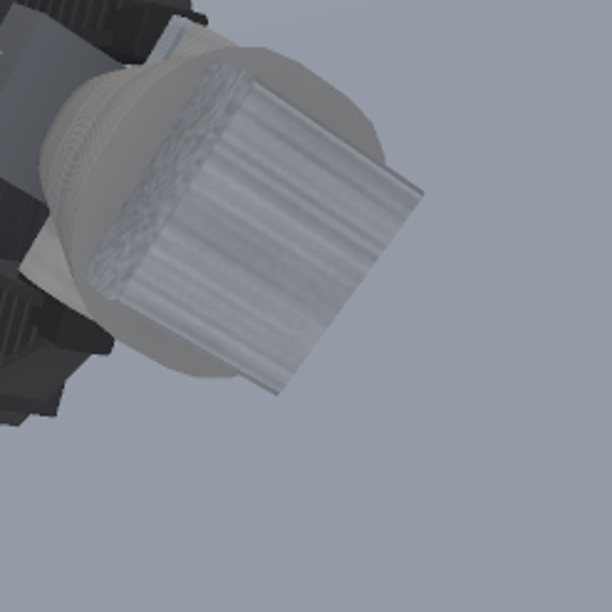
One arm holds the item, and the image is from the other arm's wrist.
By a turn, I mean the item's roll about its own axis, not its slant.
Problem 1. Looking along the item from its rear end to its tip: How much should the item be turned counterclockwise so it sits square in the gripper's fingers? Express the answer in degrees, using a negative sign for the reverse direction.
-17
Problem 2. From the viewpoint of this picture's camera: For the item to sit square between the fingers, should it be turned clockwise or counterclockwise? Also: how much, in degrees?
Counterclockwise, 17°
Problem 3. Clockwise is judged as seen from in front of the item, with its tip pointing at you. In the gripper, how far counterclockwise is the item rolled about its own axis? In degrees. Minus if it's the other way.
-17
